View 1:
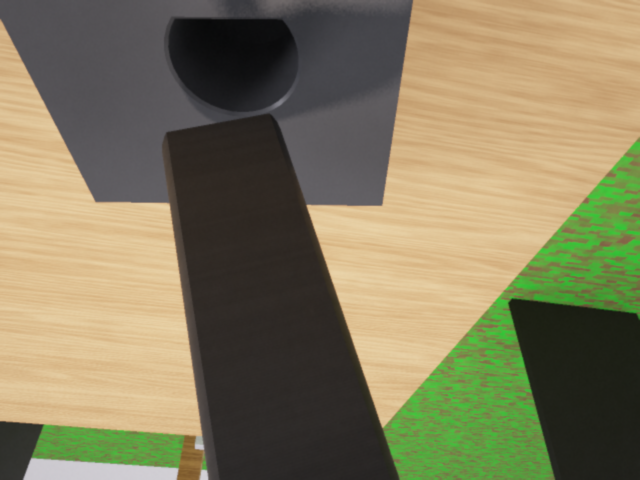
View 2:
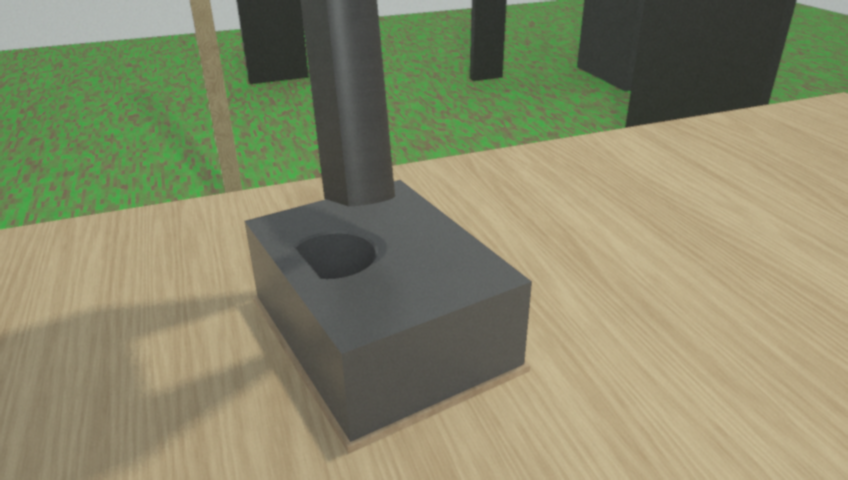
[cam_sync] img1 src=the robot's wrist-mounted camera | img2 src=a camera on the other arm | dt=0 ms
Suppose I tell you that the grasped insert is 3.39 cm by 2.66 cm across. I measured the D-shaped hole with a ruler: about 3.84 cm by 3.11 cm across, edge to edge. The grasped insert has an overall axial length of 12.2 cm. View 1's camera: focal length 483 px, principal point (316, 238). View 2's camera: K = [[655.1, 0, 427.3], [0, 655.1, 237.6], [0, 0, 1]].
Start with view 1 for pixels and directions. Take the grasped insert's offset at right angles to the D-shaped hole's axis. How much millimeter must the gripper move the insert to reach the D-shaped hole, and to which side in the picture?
2.9 mm to the left

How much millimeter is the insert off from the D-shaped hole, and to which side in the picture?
2.9 mm to the right

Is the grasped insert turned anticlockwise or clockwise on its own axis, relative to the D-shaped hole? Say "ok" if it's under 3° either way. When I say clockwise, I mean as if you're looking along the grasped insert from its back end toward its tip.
ok

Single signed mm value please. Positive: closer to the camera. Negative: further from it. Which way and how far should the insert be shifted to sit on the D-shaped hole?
12.6

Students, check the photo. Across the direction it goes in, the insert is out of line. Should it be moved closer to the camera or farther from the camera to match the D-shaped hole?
Closer

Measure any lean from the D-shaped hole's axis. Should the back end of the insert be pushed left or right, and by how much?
Left, 18°

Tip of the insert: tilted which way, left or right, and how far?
18° to the left
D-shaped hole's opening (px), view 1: (233, 60)
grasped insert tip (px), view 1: (224, 148)
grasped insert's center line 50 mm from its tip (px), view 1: (261, 301)
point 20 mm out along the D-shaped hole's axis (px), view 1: (224, 100)
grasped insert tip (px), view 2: (356, 199)
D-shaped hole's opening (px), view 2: (332, 253)
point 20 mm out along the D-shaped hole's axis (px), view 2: (328, 214)
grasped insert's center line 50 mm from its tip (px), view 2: (344, 81)
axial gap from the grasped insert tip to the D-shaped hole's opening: 24.5 mm
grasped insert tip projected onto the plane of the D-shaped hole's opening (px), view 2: (359, 246)
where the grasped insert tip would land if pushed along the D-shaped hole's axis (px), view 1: (235, 97)
